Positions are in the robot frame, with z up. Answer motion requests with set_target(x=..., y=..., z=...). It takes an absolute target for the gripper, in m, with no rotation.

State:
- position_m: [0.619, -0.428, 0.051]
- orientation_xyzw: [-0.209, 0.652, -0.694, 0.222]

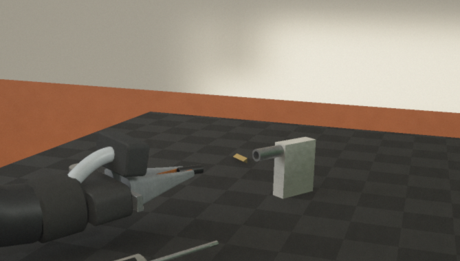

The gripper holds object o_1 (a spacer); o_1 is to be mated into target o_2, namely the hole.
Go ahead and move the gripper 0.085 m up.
set_target(x=0.619, y=-0.428, z=0.136)
